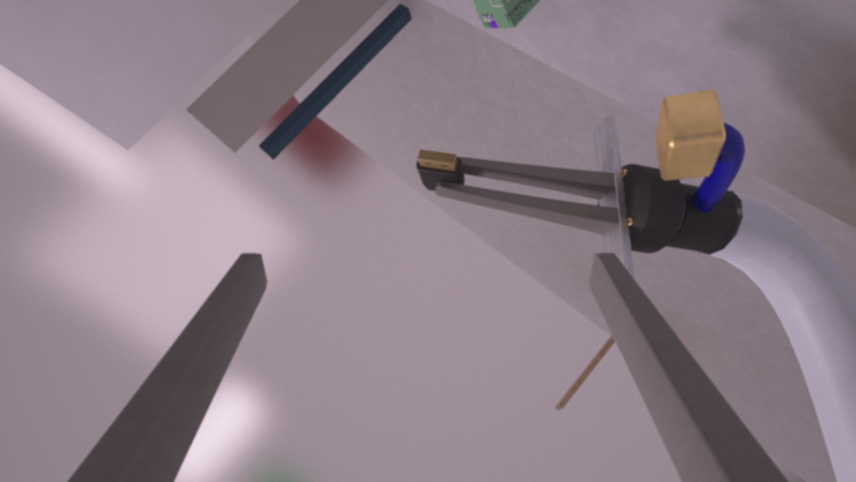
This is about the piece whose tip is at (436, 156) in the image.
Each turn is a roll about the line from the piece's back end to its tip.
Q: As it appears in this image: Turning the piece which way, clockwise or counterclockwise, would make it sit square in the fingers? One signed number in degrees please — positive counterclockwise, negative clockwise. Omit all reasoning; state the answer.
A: +11
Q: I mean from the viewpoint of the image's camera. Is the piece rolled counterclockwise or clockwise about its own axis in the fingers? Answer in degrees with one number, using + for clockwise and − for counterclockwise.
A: +11
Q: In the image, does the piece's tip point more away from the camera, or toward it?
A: Toward
